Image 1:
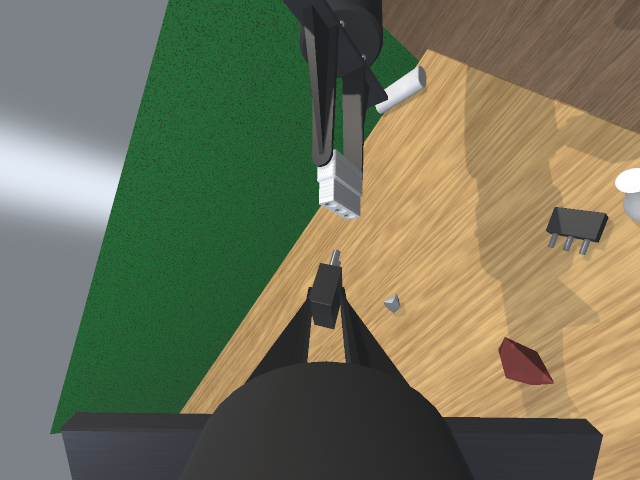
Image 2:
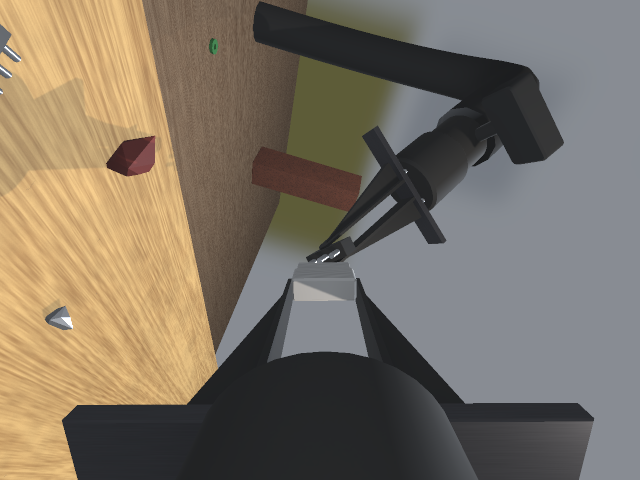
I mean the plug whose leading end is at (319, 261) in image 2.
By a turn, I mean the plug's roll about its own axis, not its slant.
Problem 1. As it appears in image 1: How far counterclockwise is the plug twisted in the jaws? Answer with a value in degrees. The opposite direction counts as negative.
4
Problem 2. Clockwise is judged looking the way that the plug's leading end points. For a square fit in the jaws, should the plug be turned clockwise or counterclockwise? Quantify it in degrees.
4° clockwise
